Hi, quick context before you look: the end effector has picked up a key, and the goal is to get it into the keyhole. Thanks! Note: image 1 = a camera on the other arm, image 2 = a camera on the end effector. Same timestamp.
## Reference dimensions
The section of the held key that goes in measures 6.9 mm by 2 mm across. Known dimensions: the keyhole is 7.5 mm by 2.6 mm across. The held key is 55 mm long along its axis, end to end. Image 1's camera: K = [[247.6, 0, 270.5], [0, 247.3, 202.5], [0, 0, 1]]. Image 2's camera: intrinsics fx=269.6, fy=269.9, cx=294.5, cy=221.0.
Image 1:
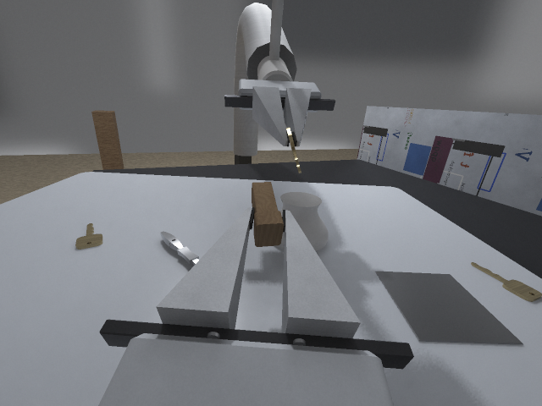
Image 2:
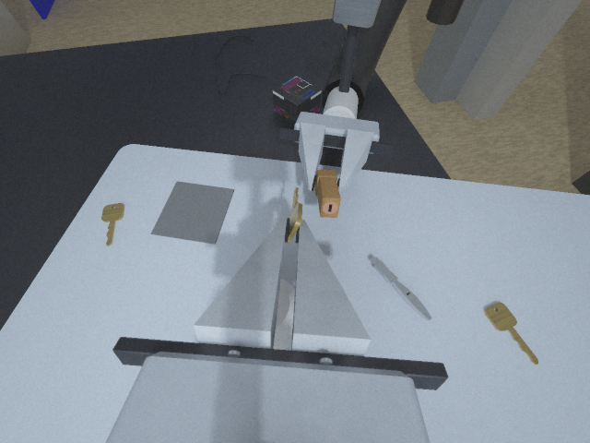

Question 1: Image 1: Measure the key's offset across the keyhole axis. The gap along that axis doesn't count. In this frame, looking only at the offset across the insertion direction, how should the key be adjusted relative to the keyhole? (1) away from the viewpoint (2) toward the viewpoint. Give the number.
1

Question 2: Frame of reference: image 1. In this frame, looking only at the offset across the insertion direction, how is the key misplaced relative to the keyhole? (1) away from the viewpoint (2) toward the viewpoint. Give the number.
2

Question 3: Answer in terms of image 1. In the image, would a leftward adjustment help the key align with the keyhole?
Yes

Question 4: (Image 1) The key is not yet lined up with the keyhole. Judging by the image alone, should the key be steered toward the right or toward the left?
Toward the left

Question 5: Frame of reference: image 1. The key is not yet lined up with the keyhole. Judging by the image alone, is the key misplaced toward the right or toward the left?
Toward the right

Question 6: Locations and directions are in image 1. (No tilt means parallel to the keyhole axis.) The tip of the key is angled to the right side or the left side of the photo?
It is angled to the left side.

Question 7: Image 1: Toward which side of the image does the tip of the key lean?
Left

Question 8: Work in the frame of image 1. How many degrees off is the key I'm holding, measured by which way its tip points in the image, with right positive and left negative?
-4°
